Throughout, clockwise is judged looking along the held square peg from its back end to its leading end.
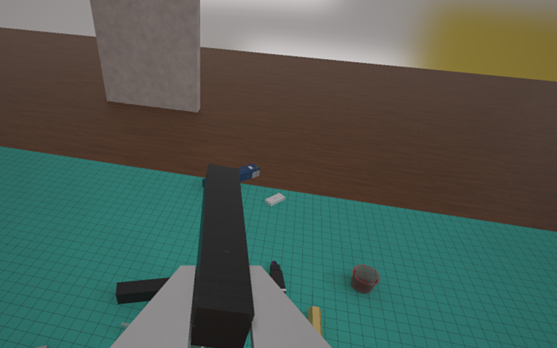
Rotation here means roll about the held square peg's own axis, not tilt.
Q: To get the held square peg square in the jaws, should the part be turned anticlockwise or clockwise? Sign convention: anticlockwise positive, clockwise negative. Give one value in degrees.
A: +10
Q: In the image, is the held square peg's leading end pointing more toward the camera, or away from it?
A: away
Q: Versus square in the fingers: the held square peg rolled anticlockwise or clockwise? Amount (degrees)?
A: 10° clockwise
